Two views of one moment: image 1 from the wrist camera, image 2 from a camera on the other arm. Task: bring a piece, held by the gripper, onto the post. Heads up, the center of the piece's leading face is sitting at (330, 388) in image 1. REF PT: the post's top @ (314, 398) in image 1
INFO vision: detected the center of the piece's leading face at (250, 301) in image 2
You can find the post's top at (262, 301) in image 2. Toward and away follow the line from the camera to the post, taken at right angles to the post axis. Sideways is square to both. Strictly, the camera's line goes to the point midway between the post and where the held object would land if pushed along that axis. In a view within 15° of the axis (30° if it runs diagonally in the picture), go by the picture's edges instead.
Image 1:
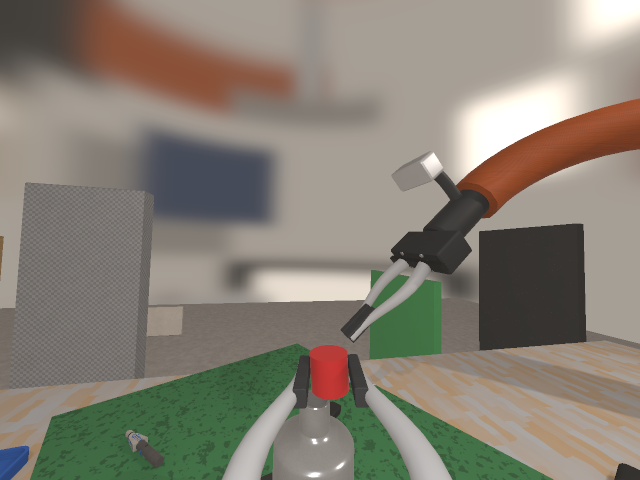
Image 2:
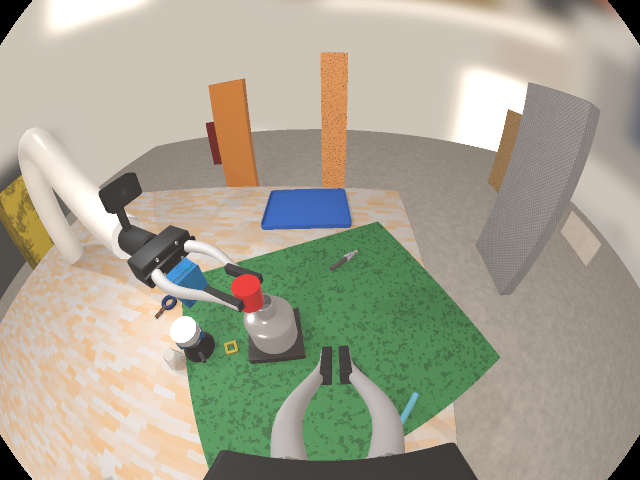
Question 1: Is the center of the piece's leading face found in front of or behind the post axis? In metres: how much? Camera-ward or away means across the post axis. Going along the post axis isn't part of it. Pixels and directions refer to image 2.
0.0036 m in front
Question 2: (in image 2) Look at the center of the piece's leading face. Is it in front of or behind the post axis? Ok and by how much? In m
0.0036 m in front
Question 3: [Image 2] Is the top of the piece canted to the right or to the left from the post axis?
right
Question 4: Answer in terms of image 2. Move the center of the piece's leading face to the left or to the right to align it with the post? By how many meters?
0.0116 m right
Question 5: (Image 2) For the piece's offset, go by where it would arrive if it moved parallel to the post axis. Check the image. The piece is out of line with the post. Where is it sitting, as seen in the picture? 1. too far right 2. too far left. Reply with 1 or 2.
2
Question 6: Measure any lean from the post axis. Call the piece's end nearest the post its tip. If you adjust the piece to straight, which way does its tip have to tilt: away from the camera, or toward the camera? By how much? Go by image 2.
Away from the camera, 3 degrees
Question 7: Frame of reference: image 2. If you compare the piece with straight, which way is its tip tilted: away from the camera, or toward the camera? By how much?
Toward the camera, 3 degrees
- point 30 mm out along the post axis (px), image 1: (315, 357)
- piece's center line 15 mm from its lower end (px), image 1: (329, 366)
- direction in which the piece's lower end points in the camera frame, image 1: [0.05, 1.00, -0.04]
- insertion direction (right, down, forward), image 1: [-0.03, 1.00, -0.04]
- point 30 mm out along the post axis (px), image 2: (256, 283)
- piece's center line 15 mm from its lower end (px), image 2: (247, 292)
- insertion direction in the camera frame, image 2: [0.01, 0.76, 0.65]
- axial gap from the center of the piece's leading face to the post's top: 0.0114 m
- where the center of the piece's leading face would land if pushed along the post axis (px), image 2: (253, 308)
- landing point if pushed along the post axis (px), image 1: (329, 404)
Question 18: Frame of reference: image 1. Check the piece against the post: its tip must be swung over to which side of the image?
Left
